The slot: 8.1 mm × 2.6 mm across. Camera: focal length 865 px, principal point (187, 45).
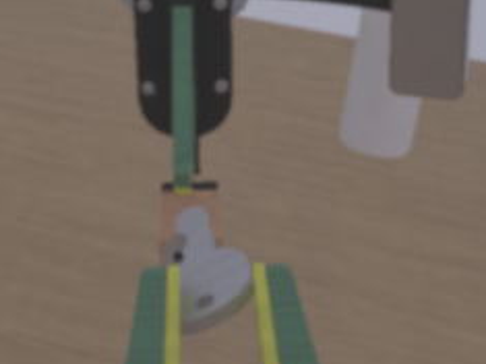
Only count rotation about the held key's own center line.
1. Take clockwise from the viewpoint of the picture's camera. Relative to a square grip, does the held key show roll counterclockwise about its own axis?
yes

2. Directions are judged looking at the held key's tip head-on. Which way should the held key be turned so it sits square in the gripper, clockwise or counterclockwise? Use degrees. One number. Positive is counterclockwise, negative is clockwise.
+23
